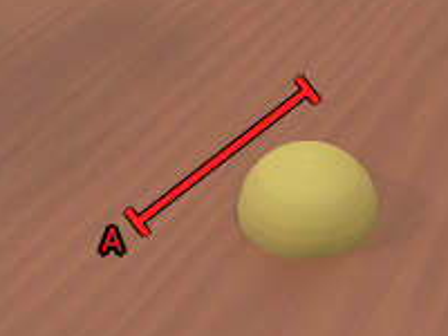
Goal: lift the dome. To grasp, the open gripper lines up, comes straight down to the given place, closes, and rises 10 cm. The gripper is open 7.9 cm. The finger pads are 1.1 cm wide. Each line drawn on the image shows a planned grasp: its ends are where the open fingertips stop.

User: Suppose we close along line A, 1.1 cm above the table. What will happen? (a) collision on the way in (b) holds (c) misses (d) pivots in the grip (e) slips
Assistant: c
